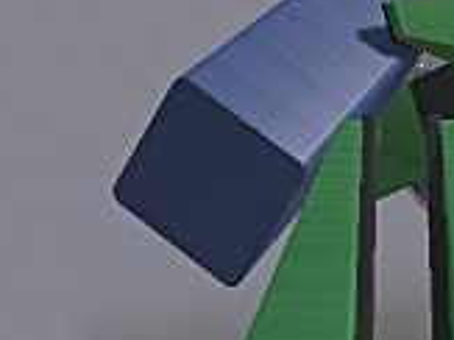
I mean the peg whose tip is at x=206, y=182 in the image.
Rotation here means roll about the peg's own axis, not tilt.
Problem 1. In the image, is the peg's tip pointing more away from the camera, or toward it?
toward

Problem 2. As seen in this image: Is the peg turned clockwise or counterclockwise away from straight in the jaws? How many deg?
counterclockwise, 29°

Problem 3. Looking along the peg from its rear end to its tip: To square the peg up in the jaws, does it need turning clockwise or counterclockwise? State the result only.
counterclockwise

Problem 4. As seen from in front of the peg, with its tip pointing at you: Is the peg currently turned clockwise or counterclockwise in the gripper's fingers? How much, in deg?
counterclockwise, 29°

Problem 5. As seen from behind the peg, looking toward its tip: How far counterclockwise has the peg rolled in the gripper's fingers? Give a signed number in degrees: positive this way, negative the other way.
-29
